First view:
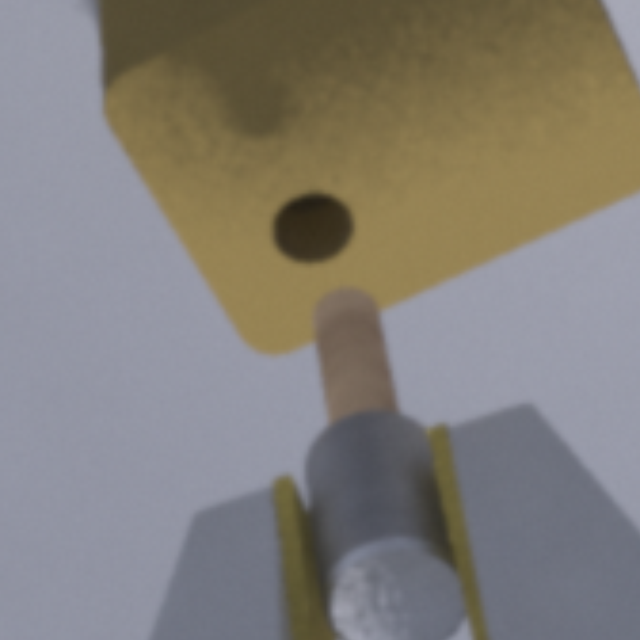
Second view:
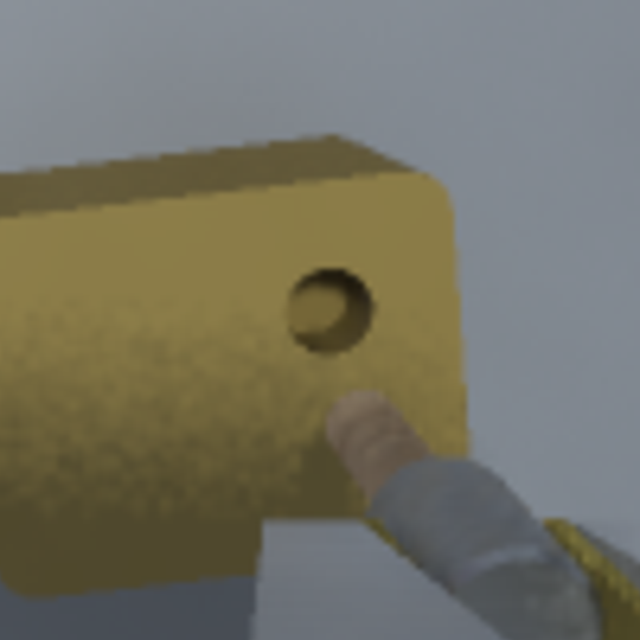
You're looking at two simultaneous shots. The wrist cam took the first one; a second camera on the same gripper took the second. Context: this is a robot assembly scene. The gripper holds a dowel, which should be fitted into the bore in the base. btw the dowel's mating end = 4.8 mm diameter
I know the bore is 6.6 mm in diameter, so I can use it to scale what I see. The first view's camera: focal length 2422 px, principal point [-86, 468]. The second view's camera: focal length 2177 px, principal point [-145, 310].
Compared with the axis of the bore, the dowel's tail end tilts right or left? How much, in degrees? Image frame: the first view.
0.4 degrees left

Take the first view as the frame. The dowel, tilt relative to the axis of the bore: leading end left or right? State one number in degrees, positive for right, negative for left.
0.4

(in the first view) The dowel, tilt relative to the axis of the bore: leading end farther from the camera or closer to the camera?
farther

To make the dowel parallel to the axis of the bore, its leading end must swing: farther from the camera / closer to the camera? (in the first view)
closer
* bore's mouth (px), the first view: [312, 228]
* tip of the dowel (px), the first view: [345, 315]
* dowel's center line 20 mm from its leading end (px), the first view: [372, 462]
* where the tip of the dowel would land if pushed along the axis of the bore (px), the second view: [301, 363]
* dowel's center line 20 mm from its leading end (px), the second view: [438, 526]
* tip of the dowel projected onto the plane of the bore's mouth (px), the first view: [319, 180]
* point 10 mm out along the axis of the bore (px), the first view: [324, 295]

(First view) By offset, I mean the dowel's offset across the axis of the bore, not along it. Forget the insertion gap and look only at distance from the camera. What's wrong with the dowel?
Too close to the camera.

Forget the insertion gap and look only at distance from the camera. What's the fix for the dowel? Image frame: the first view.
Move it away from the camera.
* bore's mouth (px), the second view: [329, 311]
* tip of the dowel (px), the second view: [361, 423]
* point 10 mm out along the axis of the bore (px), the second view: [359, 337]
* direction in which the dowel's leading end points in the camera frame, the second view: [0.01, -0.24, 0.97]

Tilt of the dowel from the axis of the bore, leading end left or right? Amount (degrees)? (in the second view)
0.3 degrees right

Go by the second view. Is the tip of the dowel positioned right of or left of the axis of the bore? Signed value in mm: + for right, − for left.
-2

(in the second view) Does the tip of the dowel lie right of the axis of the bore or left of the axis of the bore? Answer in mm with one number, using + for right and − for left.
-2
